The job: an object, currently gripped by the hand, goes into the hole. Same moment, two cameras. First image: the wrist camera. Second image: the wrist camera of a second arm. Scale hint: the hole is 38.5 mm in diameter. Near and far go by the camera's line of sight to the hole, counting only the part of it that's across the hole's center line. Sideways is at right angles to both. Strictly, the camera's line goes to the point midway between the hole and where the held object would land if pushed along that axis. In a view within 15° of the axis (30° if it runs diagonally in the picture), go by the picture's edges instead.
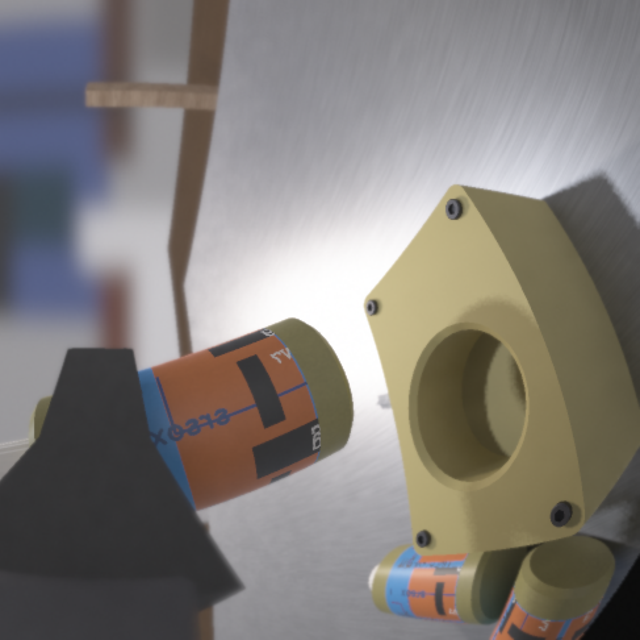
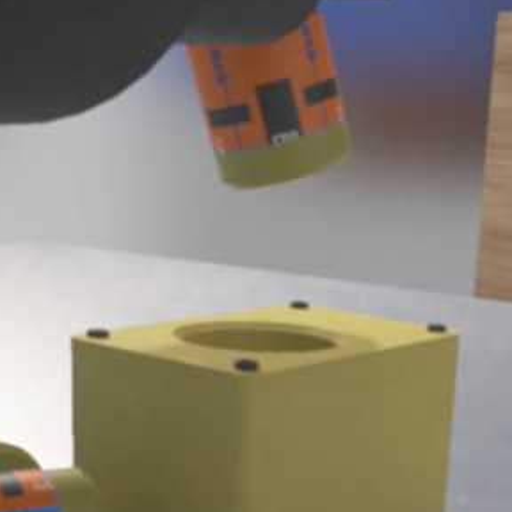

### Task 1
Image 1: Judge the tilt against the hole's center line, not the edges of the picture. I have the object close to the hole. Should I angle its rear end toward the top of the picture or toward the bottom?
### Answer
Top
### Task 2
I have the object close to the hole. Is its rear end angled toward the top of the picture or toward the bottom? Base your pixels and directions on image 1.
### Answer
Bottom
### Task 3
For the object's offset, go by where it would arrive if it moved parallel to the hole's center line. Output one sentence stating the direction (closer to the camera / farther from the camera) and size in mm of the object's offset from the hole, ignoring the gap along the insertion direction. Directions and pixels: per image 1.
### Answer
The object is 9 mm farther from the camera.
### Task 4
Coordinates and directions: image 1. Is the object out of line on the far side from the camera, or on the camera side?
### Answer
On the far side from the camera, 9 mm.
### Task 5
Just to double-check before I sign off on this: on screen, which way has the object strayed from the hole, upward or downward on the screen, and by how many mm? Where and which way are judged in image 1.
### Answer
Upward, 14 mm
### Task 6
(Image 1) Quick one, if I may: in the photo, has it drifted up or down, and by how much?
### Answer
Up, 14 mm
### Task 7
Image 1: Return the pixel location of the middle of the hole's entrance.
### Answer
[461, 409]
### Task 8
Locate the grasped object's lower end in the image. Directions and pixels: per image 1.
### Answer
[318, 382]
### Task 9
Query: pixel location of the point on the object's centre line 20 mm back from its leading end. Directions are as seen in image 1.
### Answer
[237, 416]
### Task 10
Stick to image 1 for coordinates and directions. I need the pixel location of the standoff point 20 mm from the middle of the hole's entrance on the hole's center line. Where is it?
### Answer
[407, 427]
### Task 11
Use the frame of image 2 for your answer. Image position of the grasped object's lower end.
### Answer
[288, 172]
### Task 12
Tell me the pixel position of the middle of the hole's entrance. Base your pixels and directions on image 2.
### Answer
[260, 335]
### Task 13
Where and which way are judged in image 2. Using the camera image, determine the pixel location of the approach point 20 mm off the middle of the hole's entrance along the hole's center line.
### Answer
[263, 251]
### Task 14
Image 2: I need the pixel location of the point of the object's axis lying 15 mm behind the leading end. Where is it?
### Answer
[272, 110]
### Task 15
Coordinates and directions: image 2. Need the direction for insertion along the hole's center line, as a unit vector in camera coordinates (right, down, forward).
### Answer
[-0.05, 0.96, 0.29]
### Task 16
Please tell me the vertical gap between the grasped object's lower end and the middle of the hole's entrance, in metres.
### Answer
0.037
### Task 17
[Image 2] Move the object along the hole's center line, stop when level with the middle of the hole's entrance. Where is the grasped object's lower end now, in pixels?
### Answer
[281, 325]
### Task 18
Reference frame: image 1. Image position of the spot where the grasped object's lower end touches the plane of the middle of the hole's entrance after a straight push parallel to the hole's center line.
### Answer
[429, 361]
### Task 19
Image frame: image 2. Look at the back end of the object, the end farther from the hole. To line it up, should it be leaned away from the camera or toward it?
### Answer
Away
